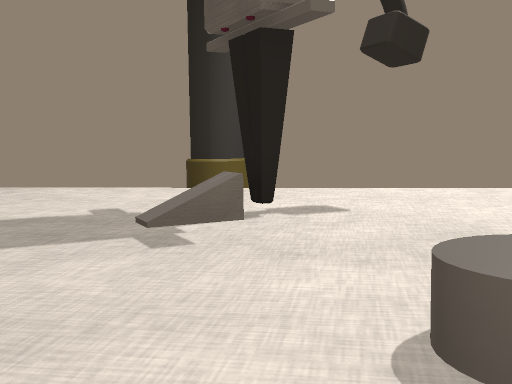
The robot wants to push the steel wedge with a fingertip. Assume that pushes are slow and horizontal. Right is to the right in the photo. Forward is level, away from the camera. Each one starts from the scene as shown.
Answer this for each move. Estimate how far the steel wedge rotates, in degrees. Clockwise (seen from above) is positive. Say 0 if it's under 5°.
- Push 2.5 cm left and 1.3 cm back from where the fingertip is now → 0
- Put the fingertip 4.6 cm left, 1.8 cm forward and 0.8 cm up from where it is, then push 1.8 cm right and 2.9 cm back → 24
